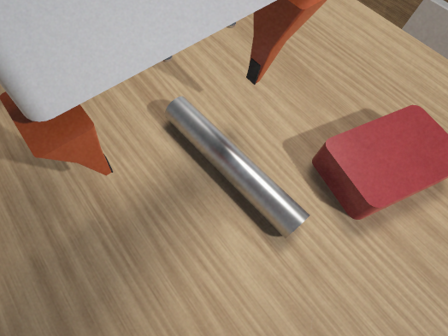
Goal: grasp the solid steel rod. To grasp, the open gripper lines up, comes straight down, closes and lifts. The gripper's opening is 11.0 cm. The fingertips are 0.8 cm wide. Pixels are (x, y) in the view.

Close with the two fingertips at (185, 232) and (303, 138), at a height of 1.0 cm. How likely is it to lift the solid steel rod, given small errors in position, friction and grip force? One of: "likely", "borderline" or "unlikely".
likely
